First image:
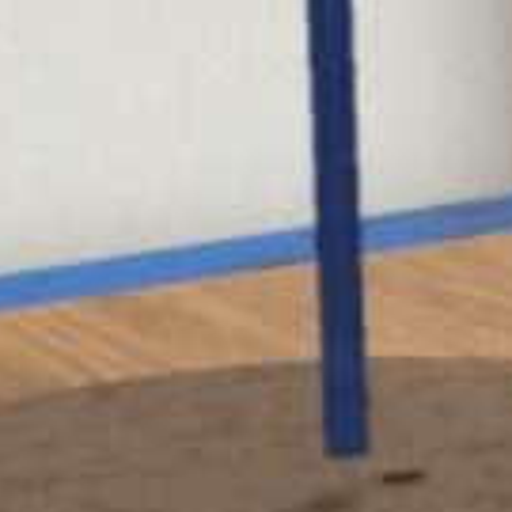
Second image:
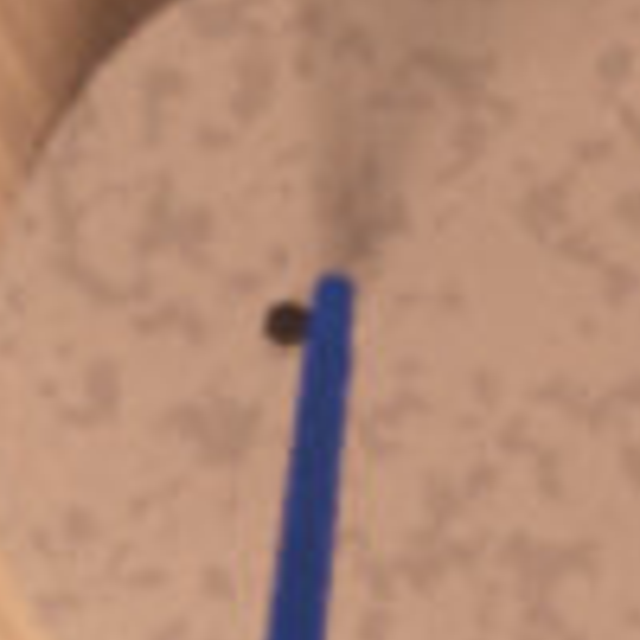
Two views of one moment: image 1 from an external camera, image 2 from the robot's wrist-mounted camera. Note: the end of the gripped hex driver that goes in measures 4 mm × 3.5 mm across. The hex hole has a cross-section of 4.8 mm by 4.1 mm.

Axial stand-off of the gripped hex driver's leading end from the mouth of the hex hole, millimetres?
3.4 mm

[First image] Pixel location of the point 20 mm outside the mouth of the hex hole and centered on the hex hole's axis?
[383, 254]

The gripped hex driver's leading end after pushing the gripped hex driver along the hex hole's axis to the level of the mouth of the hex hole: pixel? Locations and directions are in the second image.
[335, 276]

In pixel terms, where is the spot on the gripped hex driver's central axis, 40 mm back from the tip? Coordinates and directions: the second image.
[304, 558]

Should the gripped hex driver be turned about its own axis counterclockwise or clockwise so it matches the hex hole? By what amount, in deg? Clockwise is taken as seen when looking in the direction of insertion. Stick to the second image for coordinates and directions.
Can't tell exactly from this view: somewhere between 19 degrees clockwise and 15 degrees counterclockwise. I'd look again from closer, or from another side.

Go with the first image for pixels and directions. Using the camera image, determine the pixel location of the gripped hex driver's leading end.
[346, 455]

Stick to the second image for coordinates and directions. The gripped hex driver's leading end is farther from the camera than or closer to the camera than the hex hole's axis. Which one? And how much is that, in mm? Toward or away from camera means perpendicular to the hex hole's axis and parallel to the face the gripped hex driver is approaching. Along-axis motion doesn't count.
Closer, 4.7 mm

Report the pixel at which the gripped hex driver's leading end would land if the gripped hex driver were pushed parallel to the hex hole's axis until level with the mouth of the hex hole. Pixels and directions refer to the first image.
[350, 493]

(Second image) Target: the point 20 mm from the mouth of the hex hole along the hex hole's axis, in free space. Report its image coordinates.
[279, 420]

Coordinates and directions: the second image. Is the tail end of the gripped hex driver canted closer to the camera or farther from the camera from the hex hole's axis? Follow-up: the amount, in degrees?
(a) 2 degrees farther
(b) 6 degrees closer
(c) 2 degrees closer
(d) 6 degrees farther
d

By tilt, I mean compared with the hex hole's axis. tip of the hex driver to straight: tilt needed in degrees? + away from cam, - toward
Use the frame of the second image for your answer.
+6°

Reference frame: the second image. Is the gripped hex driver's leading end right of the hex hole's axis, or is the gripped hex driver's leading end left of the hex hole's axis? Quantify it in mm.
Right, 3.7 mm

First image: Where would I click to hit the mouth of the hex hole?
[403, 478]

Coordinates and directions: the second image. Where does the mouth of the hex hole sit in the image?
[288, 323]

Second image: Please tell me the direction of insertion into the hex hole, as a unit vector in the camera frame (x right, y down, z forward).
[0.00, -0.32, 0.95]

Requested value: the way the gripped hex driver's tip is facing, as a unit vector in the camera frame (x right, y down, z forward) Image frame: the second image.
[0.03, -0.42, 0.91]

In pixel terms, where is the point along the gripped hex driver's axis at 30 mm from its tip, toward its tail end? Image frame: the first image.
[333, 102]

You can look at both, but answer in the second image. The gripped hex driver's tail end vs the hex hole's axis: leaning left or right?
Left

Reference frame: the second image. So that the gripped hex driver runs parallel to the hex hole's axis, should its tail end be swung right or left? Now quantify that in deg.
Right, 2 degrees

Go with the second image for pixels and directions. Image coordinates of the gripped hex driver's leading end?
[334, 290]

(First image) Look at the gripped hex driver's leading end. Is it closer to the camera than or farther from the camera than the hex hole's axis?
Closer
